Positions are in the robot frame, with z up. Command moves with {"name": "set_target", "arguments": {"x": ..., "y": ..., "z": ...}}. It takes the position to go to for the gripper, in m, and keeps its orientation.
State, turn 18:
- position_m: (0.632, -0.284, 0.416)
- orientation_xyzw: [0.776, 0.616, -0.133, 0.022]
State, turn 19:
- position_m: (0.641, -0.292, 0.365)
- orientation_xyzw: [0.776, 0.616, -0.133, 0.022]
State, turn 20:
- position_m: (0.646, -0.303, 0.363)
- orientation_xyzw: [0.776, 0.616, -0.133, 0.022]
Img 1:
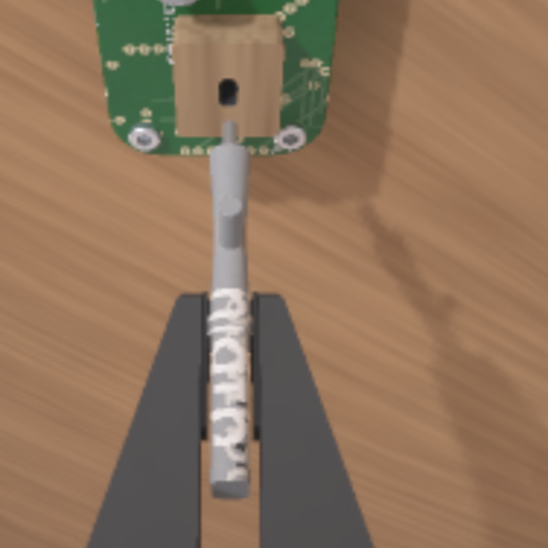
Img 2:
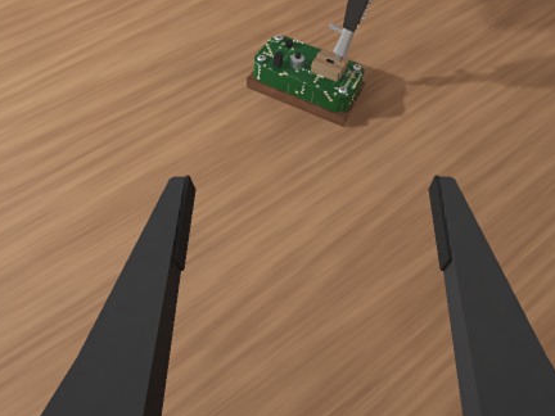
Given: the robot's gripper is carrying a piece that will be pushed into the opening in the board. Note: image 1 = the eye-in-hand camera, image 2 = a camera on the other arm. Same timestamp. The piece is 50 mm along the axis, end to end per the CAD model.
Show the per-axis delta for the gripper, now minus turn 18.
(0.014, -0.019, -0.053)
